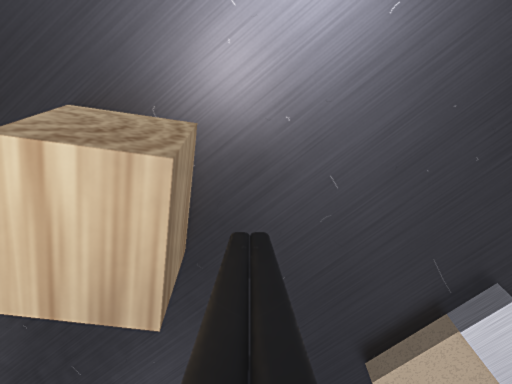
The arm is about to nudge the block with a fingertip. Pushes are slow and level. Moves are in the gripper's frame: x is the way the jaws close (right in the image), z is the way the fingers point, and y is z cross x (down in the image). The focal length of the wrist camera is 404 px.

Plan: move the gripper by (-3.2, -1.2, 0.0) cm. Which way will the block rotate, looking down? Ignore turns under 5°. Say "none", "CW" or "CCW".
CCW

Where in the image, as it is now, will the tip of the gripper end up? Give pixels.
(145, 205)

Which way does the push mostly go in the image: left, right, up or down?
left

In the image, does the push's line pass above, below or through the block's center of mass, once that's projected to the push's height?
Above it

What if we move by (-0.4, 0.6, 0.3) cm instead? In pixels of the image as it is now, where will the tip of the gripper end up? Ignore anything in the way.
(236, 252)

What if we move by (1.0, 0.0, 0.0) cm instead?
(279, 240)
